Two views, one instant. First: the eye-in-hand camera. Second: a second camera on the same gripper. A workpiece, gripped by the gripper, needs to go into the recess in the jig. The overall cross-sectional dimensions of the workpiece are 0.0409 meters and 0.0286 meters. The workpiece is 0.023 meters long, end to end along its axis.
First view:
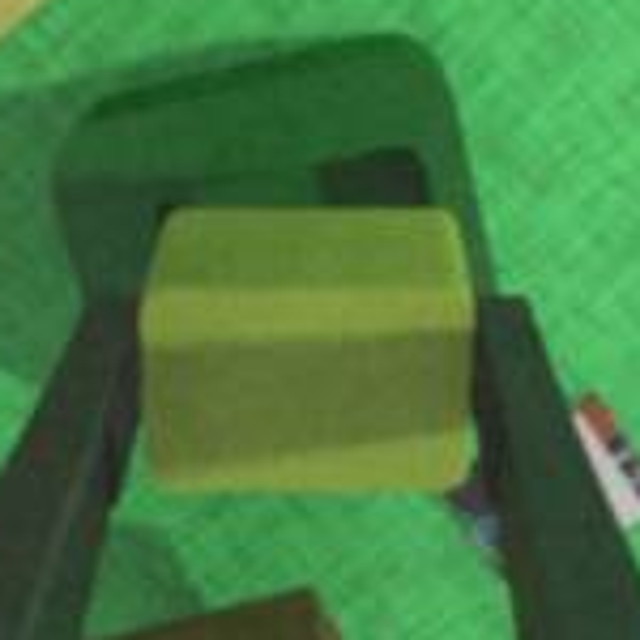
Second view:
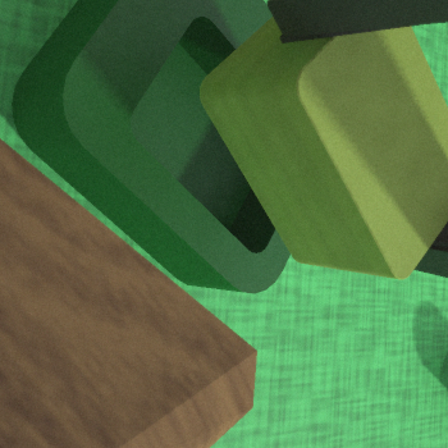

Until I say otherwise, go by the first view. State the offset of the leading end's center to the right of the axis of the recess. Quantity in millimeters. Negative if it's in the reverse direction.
1.0
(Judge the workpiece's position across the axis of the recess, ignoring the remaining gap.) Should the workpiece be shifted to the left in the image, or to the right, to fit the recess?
It should be shifted to the left.
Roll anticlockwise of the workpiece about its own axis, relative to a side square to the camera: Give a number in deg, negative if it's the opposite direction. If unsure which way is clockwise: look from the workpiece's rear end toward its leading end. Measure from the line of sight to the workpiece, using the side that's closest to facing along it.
3
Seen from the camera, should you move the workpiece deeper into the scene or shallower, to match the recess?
Deeper
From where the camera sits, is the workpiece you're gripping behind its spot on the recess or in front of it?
In front
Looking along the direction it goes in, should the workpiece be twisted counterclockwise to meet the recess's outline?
Yes.
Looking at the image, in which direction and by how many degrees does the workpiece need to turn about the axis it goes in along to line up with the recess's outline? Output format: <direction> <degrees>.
counterclockwise 13
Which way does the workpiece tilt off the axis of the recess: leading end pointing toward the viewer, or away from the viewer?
Toward
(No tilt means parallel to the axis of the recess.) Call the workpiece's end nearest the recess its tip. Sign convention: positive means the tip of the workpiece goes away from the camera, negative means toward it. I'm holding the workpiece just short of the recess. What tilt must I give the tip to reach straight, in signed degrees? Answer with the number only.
4
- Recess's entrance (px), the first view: (306, 260)
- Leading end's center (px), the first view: (311, 299)
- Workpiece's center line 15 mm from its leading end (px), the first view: (308, 357)
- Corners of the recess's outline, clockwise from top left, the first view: (149, 201), (418, 139), (460, 318), (198, 376)
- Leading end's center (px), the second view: (295, 135)
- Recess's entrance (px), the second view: (230, 137)
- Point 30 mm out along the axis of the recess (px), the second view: (352, 128)
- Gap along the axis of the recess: 15.9 mm
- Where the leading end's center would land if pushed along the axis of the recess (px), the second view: (235, 139)
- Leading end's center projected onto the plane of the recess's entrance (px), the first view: (313, 255)
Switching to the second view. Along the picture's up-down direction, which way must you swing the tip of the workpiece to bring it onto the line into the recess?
Downward
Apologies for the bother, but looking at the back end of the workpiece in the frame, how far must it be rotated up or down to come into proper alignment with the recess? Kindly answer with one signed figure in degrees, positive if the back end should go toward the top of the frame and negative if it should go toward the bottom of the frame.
+2°
